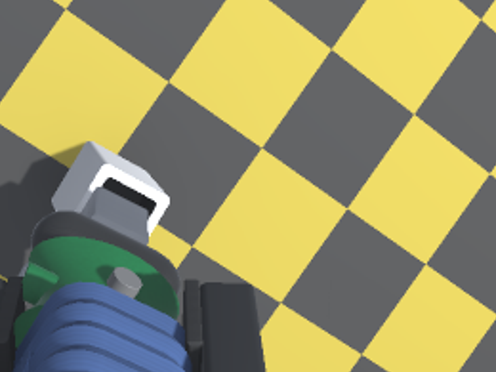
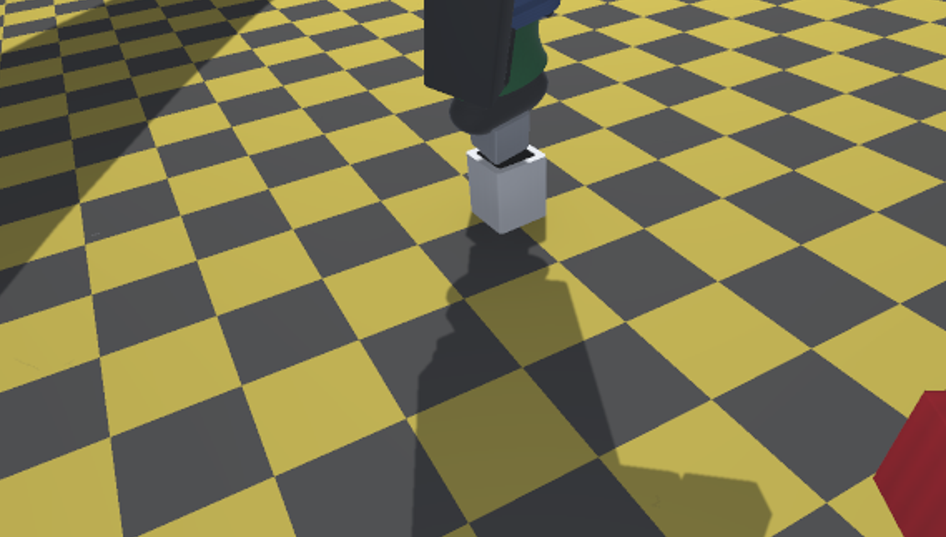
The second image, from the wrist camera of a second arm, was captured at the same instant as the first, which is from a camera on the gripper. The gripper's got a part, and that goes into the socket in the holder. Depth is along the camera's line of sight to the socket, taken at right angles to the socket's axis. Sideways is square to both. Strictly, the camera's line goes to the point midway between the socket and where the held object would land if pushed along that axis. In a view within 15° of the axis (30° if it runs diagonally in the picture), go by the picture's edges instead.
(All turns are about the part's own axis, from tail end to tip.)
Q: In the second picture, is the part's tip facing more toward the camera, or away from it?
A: away
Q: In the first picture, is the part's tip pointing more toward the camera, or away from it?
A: away
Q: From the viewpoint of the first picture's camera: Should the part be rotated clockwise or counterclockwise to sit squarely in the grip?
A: counterclockwise
